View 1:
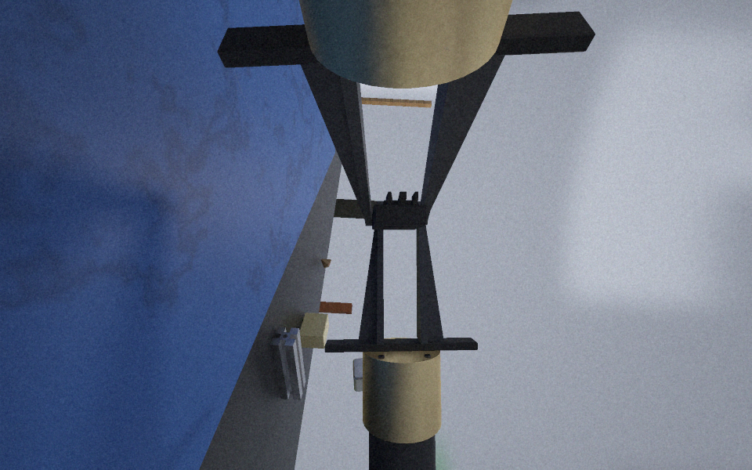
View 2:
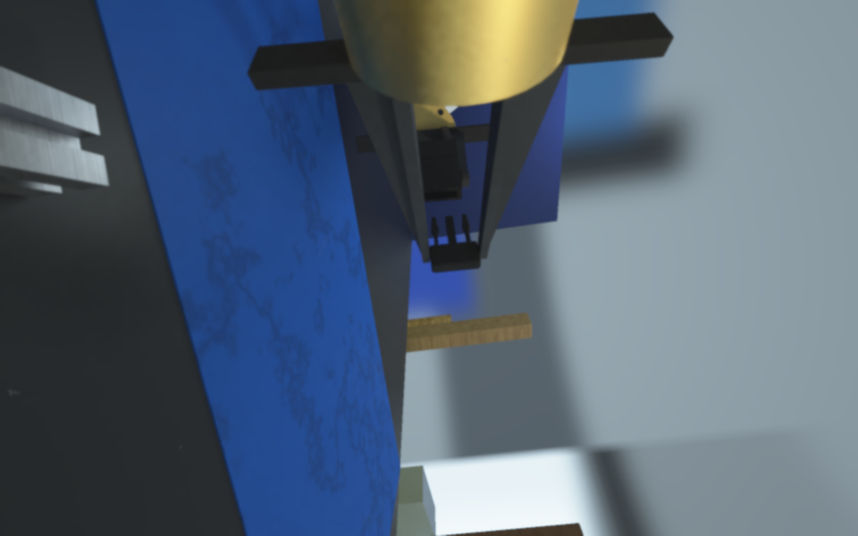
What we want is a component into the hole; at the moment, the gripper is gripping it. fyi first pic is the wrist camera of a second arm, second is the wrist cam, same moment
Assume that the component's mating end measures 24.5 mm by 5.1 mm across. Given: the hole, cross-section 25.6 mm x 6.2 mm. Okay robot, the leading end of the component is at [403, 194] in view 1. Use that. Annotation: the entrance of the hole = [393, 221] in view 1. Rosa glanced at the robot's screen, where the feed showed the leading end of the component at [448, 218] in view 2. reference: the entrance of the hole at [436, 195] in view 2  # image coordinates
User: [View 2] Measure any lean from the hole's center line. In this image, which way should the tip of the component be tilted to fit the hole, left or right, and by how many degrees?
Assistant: Right, 2 degrees
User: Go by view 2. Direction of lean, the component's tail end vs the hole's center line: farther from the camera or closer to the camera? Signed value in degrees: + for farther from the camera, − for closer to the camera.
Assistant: -8
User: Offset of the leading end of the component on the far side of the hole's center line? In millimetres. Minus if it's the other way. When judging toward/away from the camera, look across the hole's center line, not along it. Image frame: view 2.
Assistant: 20.1
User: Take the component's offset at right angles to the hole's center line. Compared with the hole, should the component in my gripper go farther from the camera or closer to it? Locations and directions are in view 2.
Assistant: It should go closer to the camera.
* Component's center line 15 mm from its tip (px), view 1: [401, 201]
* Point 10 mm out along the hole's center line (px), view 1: [392, 222]
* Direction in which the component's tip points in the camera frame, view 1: [0.01, -0.19, -0.98]
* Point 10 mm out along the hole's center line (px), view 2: [437, 208]
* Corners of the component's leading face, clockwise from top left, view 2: [431, 217], [465, 213], [465, 219], [432, 222]
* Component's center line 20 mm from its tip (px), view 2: [452, 241]
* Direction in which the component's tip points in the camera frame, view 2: [-0.08, -0.79, 0.61]
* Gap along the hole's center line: 2.4 mm
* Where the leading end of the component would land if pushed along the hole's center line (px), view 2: [448, 215]
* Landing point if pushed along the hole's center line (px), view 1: [403, 194]
